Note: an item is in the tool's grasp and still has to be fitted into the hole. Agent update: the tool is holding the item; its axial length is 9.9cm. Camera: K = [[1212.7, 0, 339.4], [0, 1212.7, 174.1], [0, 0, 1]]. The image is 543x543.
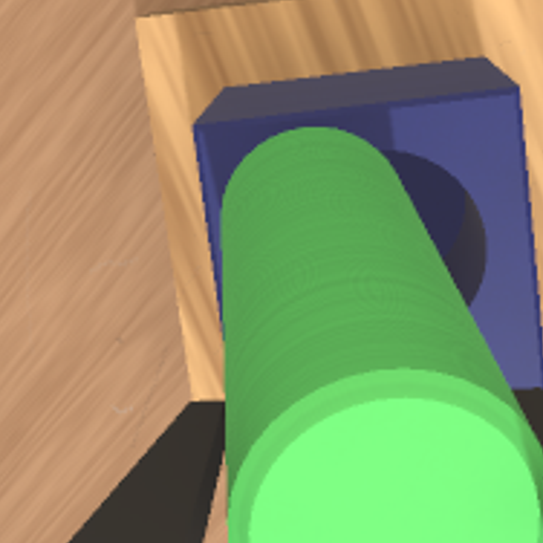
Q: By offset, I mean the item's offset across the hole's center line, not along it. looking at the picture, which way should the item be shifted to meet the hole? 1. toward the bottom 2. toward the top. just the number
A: 1
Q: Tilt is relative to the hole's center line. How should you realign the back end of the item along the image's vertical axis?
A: Tilt it up
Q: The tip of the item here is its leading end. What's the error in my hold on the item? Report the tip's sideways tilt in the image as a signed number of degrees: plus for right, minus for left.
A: -6°
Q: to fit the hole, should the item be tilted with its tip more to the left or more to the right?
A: right
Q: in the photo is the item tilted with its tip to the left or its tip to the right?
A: left
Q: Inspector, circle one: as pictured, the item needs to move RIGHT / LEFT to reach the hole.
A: Right
